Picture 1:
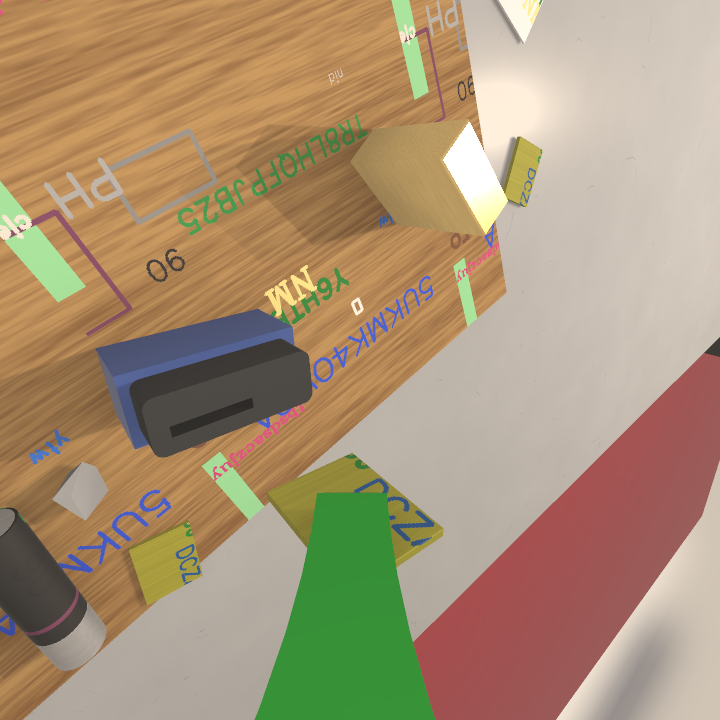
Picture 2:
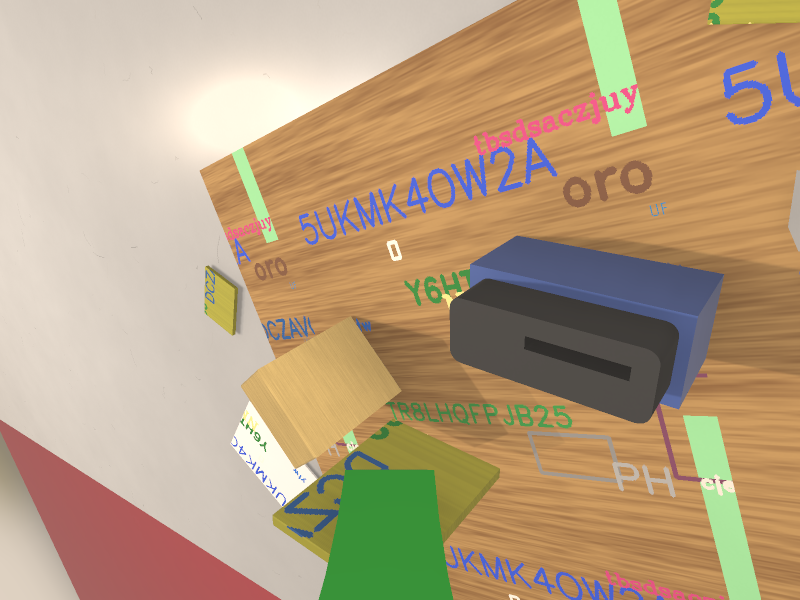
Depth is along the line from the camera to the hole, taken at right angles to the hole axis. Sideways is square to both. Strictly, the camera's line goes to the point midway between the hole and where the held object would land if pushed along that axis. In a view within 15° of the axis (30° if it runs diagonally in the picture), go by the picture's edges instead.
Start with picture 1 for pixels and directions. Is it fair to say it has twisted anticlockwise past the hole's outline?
No

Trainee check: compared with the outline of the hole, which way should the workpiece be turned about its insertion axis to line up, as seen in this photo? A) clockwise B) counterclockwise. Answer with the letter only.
B

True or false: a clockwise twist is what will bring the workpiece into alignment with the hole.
False

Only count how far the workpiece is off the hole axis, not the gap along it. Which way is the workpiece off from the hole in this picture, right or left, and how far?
Right, 7.5 mm
